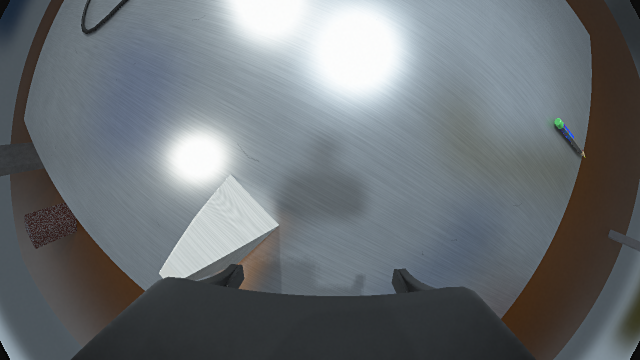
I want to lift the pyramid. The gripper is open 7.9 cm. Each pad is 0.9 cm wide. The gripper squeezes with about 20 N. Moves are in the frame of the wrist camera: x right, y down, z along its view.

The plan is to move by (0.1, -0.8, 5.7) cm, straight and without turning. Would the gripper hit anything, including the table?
Yes.

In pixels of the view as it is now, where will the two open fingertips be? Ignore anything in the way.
(268, 233) and (372, 235)

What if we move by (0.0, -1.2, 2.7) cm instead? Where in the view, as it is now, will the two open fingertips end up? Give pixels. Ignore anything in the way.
(256, 238) and (380, 241)

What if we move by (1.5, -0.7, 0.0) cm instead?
(269, 261) and (419, 261)
